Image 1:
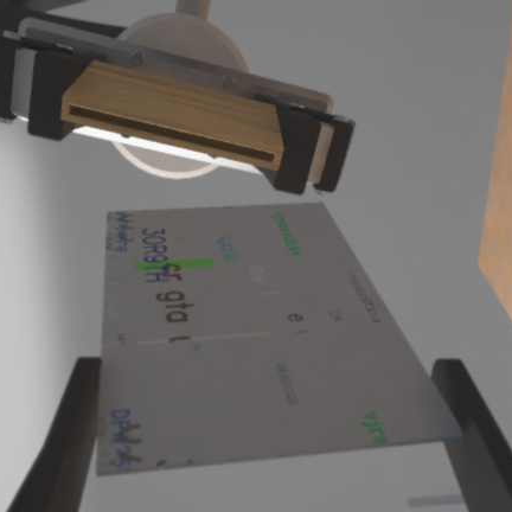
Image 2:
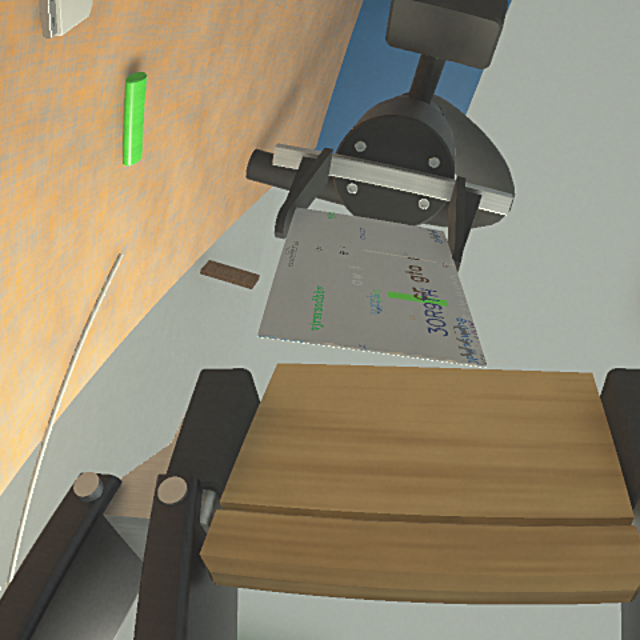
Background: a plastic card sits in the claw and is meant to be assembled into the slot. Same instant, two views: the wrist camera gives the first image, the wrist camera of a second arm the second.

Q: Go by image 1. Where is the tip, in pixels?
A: (217, 208)

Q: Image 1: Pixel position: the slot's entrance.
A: (174, 134)

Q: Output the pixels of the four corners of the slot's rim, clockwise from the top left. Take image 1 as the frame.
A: (69, 104), (275, 154), (272, 162), (68, 114)

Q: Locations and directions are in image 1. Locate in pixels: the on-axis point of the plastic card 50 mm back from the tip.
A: (248, 318)

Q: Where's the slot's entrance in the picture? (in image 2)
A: (433, 381)

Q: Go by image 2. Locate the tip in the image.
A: (374, 351)

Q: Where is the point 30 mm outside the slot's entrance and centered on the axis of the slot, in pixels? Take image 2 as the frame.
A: (438, 304)

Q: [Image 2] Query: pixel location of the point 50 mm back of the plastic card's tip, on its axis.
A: (371, 260)

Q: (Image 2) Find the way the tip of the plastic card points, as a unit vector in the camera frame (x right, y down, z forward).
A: [0.10, 0.60, -0.80]

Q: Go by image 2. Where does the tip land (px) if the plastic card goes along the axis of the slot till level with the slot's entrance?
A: (361, 413)

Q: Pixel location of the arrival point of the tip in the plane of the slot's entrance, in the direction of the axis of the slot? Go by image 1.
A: (219, 176)

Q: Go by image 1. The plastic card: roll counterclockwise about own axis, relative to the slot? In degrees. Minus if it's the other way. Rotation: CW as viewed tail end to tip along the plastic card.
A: 12.7

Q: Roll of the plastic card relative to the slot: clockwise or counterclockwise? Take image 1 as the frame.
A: Counterclockwise

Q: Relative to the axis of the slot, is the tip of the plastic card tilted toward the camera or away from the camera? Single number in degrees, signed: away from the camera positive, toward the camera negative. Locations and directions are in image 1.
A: -0.1

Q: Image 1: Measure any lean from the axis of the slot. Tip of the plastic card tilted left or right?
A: Left

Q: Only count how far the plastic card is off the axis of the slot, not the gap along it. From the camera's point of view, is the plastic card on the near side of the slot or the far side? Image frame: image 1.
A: The far side.
